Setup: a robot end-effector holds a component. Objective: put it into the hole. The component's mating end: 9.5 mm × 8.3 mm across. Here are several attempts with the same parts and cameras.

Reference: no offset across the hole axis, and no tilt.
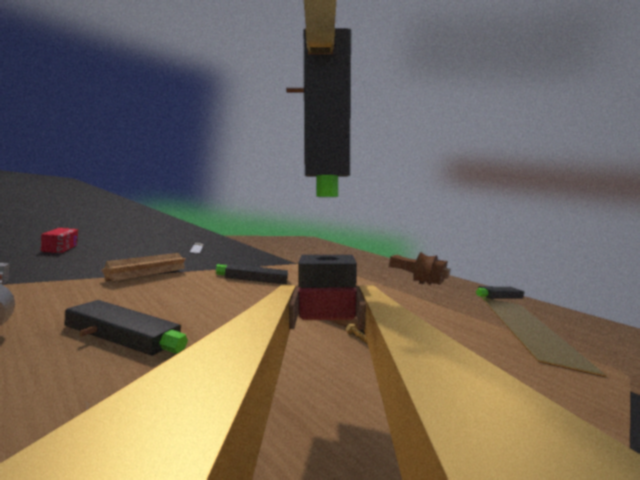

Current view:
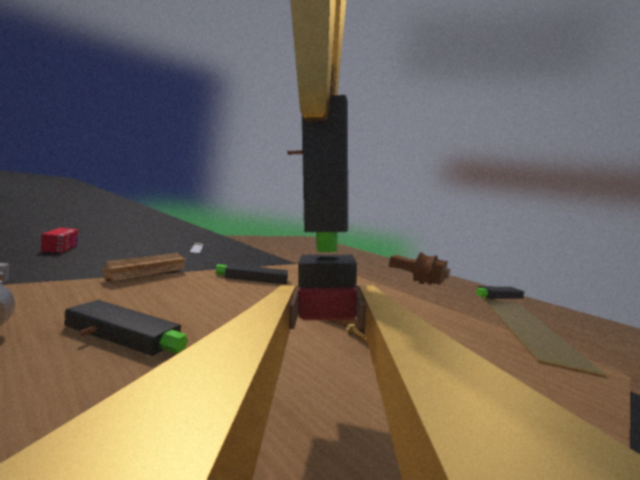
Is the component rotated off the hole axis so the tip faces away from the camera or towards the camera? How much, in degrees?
0°
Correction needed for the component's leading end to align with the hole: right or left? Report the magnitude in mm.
0 mm

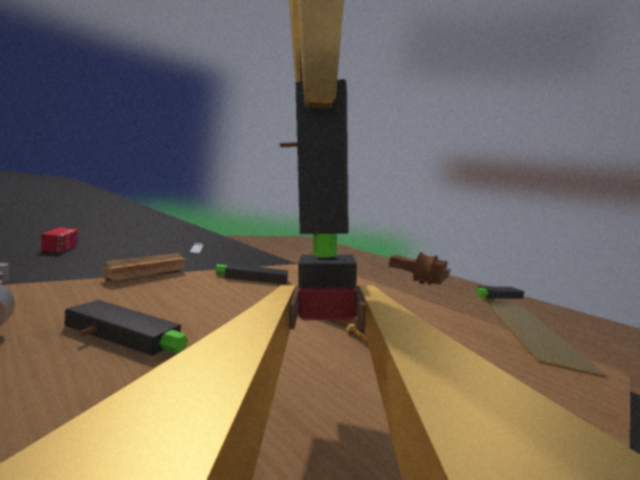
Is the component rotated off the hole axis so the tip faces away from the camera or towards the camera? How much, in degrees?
0°
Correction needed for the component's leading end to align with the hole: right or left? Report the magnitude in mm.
right, 1 mm

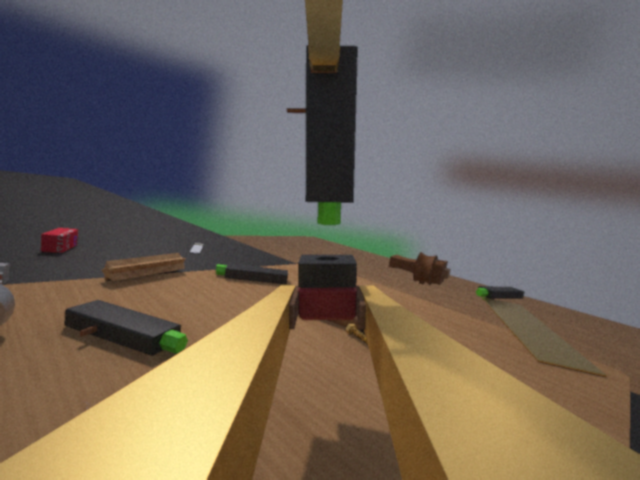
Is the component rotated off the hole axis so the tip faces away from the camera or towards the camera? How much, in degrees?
away, 2°
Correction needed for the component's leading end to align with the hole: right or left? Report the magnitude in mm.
left, 1 mm

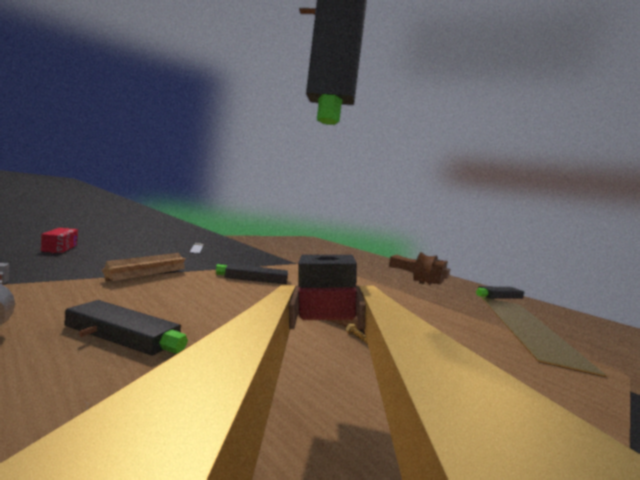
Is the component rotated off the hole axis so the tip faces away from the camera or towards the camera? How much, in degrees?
towards, 5°
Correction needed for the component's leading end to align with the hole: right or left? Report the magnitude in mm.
0 mm

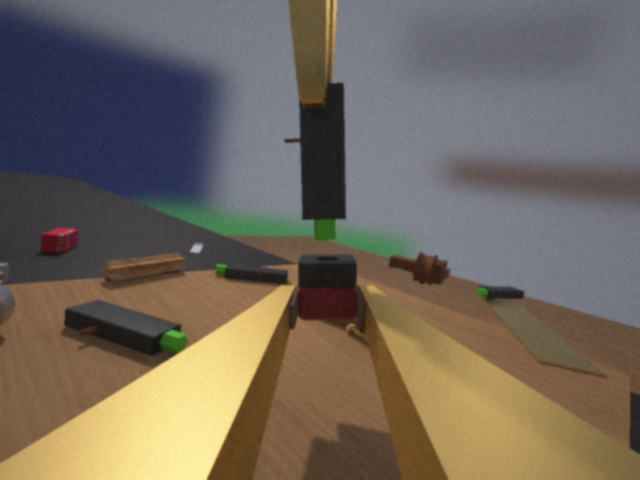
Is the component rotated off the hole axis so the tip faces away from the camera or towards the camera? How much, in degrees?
towards, 2°
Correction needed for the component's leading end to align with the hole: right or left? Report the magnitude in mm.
right, 1 mm

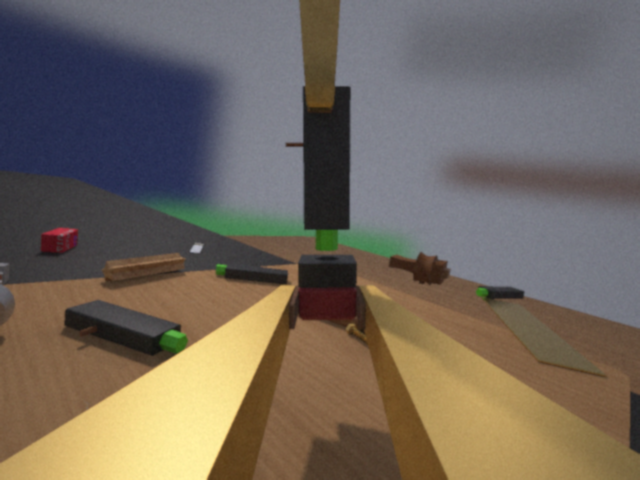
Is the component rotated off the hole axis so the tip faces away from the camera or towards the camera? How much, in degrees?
0°
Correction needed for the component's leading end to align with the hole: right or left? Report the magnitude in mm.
0 mm

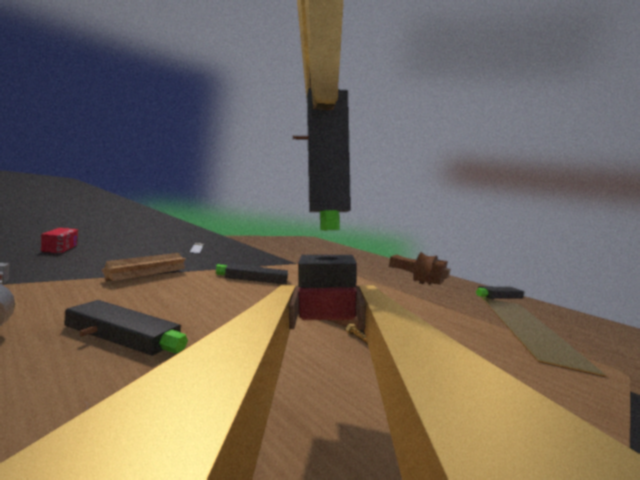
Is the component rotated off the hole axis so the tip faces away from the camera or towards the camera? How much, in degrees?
towards, 8°
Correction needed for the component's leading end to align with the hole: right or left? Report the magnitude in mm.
left, 1 mm
